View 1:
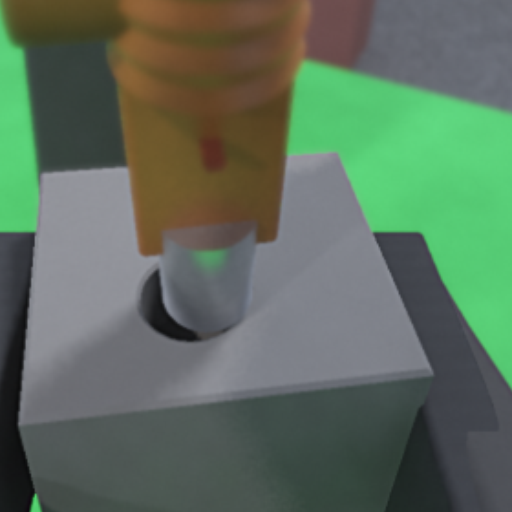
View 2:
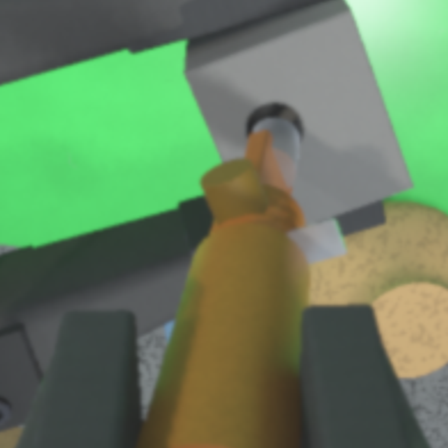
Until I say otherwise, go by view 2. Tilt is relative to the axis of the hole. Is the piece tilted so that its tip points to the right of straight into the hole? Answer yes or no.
yes

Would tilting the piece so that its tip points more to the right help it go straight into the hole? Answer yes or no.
no

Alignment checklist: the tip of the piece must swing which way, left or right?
left

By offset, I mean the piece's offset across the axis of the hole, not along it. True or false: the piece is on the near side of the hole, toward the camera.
False

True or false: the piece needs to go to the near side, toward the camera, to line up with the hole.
True

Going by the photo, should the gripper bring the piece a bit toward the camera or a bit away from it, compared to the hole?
A bit toward the camera, 1.4 mm.
